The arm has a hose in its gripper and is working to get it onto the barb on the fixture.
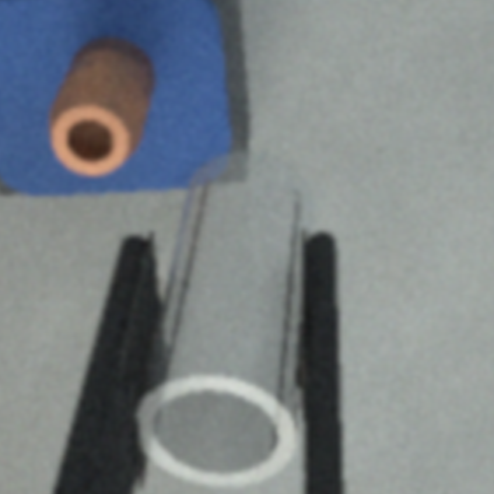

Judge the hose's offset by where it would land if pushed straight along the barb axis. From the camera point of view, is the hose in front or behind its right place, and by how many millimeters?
Behind, 4.3 mm
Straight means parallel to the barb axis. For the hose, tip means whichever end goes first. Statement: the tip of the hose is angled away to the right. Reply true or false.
true
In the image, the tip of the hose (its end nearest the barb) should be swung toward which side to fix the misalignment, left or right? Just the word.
left
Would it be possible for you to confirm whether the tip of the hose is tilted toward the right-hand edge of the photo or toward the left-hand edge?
It is tilted toward the right-hand edge.
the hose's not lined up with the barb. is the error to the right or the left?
to the right
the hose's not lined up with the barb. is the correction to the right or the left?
to the left
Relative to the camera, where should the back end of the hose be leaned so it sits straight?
Toward the camera
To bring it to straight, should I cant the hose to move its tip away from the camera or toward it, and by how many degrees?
Tip away from the camera, 9°
